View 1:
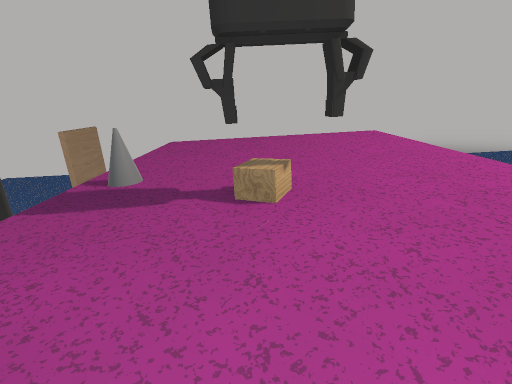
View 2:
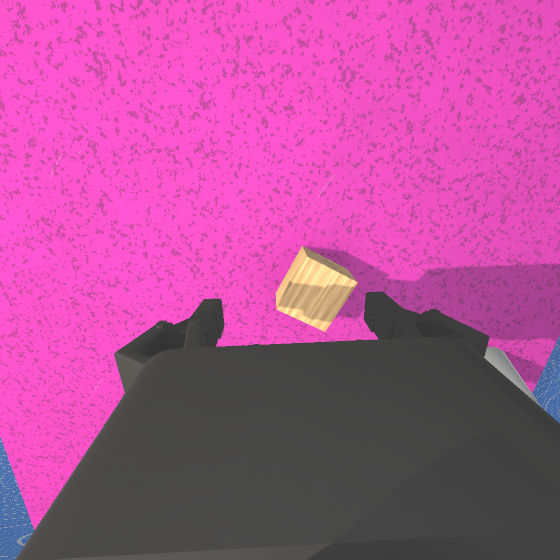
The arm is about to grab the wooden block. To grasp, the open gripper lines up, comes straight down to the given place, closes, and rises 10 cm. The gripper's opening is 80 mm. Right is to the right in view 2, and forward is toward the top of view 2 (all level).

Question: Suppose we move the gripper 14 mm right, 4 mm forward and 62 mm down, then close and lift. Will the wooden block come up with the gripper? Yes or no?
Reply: Yes

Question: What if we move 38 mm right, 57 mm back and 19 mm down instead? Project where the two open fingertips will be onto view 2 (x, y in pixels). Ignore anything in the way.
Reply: [287, 372] and [401, 366]

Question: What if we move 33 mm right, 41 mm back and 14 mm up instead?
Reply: [283, 387] and [421, 380]

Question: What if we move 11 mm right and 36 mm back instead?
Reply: [245, 365] and [375, 359]

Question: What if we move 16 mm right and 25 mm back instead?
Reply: [252, 349] and [386, 343]
